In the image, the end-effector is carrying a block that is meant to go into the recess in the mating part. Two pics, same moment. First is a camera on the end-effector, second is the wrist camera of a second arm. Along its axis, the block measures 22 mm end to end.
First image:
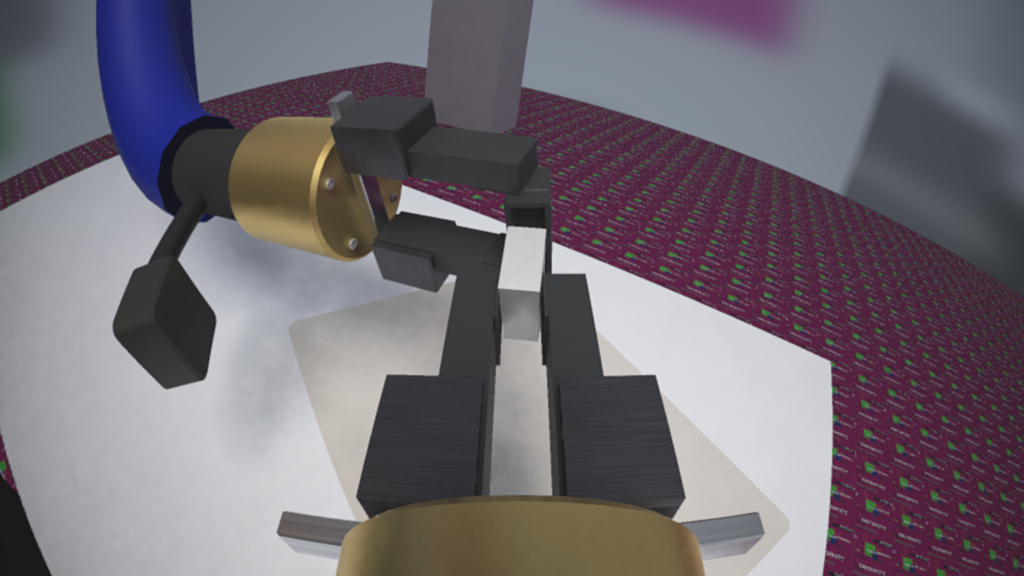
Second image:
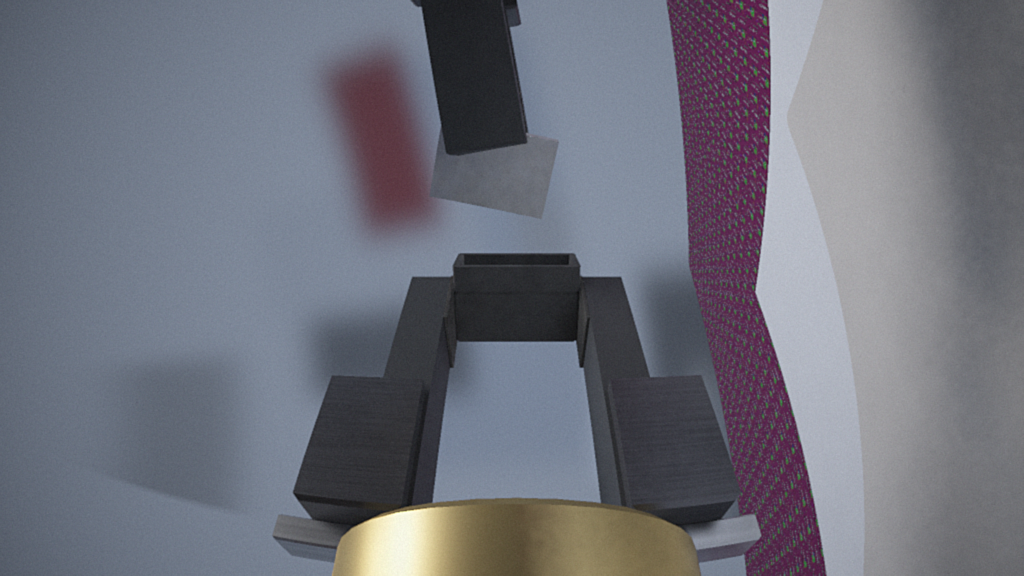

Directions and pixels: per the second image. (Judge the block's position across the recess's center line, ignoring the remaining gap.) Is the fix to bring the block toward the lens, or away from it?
Toward the lens, 1 mm.
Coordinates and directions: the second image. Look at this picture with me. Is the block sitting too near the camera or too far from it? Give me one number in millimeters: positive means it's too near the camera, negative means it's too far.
-1 mm
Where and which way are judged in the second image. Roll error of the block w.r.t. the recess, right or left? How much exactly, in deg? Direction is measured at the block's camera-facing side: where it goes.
3° left
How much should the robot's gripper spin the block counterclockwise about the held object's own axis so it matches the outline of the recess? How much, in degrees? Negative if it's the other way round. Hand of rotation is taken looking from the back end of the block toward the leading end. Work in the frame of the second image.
3
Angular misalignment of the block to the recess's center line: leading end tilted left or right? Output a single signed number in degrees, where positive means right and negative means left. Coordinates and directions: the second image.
-11
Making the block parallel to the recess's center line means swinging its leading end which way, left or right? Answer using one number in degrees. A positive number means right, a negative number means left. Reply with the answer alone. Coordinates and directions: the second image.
11
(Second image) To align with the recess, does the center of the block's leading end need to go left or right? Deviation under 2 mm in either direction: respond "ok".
right
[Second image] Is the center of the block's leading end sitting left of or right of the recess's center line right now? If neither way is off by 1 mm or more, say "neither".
left
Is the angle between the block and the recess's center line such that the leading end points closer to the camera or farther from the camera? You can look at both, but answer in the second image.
farther
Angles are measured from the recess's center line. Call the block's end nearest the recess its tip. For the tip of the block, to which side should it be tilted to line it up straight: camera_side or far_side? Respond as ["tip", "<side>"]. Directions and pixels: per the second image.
["tip", "camera_side"]
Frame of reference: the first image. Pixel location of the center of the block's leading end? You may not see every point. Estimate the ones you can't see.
(527, 258)
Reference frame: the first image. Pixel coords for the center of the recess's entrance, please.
(529, 243)
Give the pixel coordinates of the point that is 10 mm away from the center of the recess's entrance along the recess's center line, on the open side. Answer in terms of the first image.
(528, 262)
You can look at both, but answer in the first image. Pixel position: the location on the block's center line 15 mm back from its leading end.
(522, 297)
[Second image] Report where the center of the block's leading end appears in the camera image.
(487, 203)
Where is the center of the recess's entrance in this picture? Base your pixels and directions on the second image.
(516, 259)
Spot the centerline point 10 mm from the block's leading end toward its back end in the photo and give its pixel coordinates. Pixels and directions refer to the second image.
(493, 170)
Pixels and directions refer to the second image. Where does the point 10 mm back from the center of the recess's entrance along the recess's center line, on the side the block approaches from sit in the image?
(516, 226)
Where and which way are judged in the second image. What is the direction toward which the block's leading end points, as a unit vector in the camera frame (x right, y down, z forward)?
[-0.20, 0.90, 0.39]
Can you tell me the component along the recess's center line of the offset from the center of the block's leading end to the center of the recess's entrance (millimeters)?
17
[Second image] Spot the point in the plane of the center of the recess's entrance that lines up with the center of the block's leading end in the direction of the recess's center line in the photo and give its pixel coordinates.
(488, 259)
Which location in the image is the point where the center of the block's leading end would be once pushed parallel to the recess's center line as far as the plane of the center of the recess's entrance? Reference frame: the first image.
(529, 225)
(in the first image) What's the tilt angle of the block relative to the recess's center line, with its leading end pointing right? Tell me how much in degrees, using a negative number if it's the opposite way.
3
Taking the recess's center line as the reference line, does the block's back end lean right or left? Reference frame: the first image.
left
